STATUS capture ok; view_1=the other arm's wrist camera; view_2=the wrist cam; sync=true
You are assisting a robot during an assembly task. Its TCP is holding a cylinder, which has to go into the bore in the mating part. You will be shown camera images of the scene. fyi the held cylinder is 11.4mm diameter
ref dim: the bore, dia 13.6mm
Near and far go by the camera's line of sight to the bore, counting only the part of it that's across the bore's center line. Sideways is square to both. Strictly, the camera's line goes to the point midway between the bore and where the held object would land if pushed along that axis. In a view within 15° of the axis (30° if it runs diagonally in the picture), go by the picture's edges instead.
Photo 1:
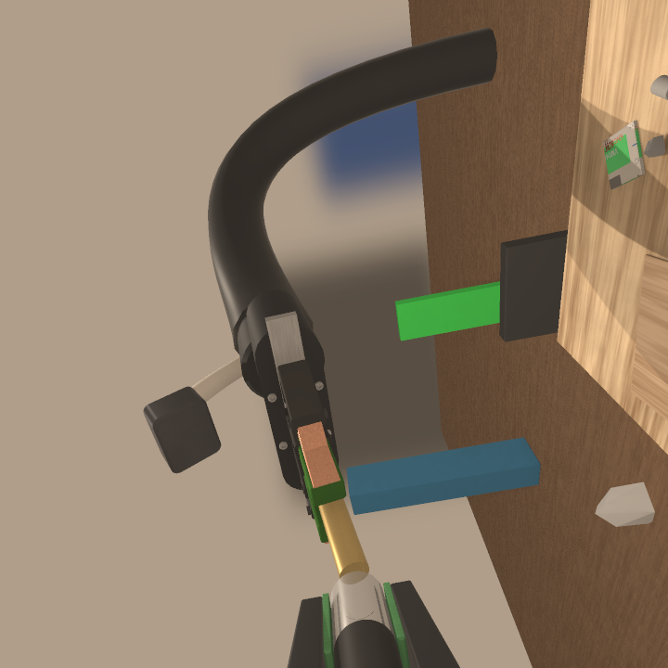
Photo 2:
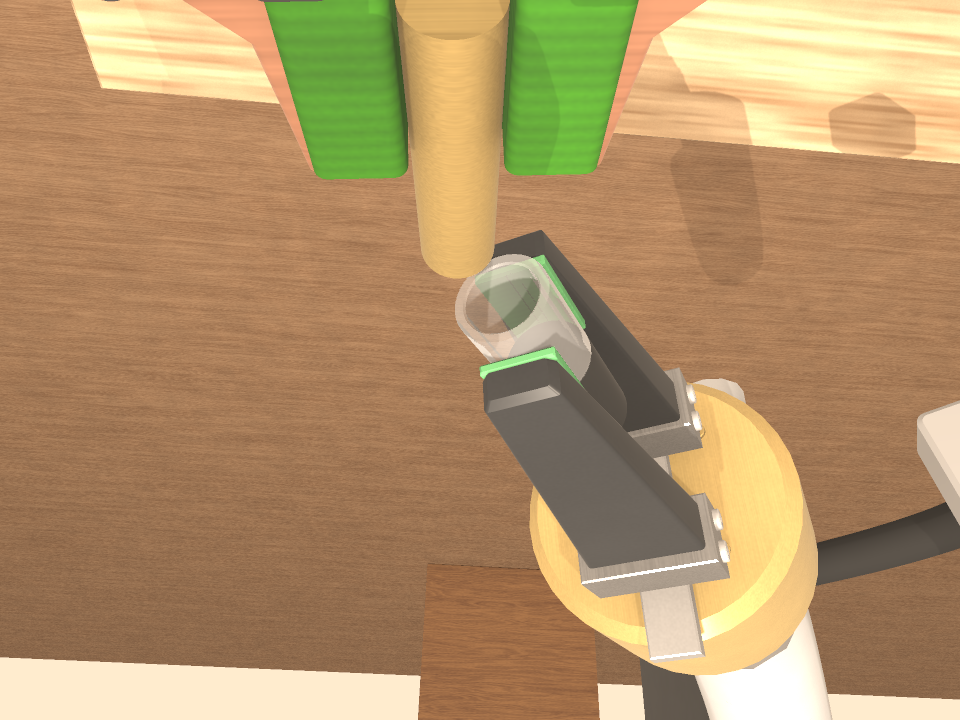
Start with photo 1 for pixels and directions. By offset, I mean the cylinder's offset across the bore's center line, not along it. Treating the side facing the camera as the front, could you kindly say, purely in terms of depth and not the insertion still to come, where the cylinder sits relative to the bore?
Behind it

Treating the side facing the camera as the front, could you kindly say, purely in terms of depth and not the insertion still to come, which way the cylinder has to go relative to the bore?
Toward the front

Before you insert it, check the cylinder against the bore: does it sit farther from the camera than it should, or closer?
Farther

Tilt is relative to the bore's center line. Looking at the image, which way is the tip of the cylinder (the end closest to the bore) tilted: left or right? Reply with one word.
right

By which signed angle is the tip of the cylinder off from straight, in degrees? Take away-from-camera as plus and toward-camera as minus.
+25°

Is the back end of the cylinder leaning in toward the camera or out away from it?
toward

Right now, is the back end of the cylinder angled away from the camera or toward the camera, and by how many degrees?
Toward the camera, 25 degrees
